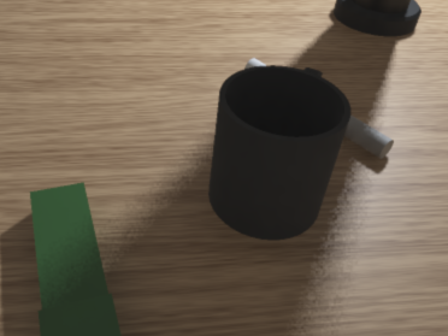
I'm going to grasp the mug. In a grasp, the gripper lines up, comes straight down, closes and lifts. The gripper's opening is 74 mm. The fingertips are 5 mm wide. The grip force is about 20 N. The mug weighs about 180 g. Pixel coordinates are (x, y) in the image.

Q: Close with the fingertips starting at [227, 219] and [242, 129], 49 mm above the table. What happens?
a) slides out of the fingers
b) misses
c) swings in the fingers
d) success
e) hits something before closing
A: d
